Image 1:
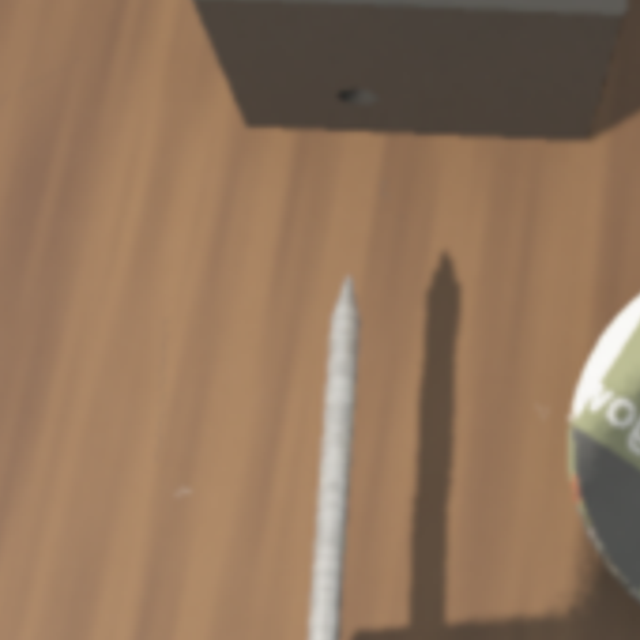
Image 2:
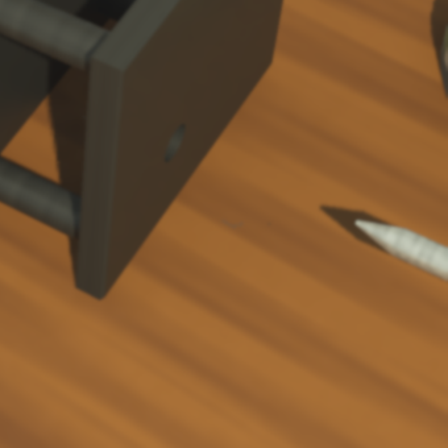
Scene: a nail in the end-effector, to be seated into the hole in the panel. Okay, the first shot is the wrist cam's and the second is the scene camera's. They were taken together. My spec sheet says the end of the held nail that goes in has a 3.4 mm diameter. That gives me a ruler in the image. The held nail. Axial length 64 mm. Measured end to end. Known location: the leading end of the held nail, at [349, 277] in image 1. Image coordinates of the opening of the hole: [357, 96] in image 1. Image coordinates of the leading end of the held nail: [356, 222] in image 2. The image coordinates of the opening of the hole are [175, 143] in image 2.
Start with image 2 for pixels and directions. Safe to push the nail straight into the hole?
Yes. It's lined up and straight, so guide it straight in.
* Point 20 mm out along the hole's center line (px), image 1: [346, 257]
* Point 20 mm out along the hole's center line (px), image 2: [334, 216]
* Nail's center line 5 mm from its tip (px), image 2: [398, 241]
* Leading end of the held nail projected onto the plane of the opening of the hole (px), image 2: [177, 140]
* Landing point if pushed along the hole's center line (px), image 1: [361, 96]
